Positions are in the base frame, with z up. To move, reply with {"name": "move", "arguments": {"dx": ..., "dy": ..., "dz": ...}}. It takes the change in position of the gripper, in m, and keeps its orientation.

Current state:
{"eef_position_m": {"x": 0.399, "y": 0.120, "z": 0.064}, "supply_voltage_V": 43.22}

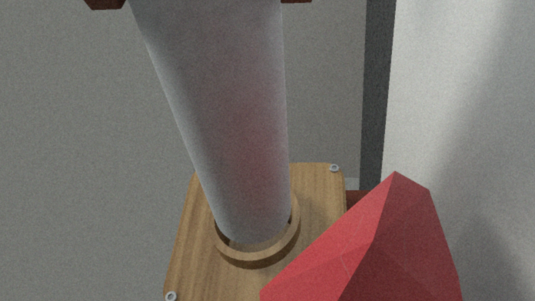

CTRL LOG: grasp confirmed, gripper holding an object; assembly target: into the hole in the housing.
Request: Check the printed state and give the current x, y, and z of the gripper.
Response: {"x": 0.399, "y": 0.120, "z": 0.064}
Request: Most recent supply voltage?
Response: 43.22 V
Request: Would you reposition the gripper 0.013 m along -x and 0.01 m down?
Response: {"name": "move", "arguments": {"dx": -0.013, "dy": 0.000, "dz": -0.010}}
